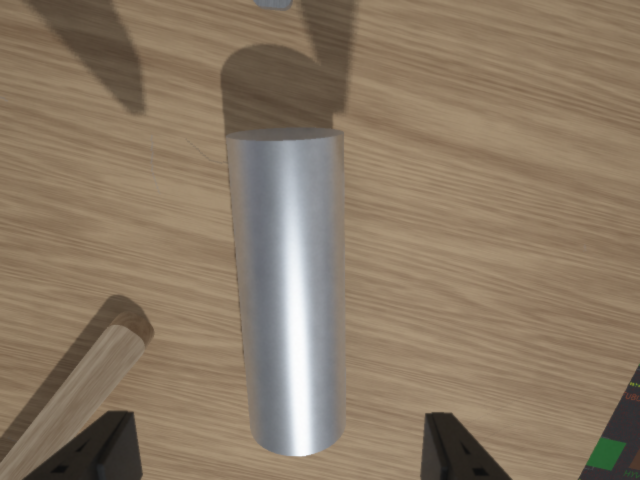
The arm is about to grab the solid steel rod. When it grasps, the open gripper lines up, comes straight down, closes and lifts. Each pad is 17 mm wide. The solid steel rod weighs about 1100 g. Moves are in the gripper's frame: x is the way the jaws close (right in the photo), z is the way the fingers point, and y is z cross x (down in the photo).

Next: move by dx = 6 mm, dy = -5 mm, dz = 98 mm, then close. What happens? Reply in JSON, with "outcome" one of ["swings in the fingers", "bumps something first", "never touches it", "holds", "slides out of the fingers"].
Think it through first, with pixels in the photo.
Open fingertips: (239, 262) and (394, 263)
Their height above the table: 2 mm
Way in: clear.
The fingers overlap it by 37 mm from their tips.
Width at the pads: 38 mm
Once gripped, the pads press on it about 5° from head-on.
Weight: about 1100 g
Center of mass: (292, 291), 5 mm horizontally from the middle of where it's gripped
The pads can hold that.
Answer: {"outcome": "holds"}

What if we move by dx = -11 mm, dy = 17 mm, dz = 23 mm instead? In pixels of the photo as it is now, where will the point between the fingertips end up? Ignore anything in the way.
(249, 435)

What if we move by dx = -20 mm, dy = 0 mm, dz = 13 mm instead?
(205, 406)

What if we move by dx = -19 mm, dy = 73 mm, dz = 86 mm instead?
(258, 440)

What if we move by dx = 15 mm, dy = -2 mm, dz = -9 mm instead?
(349, 467)

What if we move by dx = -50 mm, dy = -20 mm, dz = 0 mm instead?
(41, 364)
